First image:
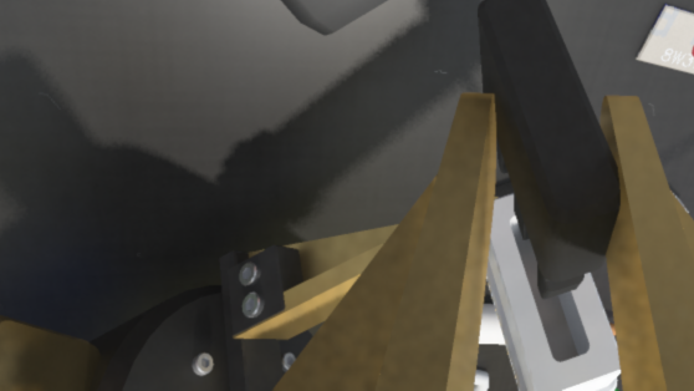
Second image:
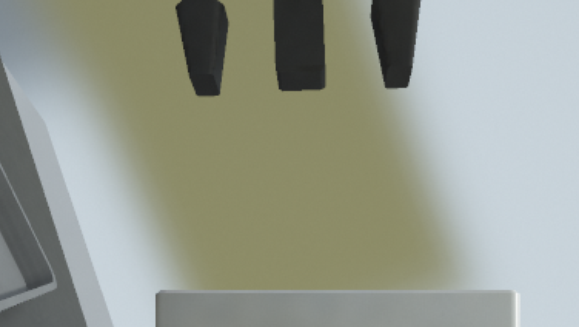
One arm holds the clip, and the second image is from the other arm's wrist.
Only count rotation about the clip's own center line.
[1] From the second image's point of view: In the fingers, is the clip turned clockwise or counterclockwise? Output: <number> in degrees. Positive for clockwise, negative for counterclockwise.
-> 19

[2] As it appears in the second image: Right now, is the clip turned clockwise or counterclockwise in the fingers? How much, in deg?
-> Clockwise, 19°

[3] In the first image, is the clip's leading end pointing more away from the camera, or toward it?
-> Away

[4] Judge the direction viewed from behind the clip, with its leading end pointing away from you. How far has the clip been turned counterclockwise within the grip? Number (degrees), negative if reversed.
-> 19

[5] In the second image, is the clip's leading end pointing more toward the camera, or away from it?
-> Toward
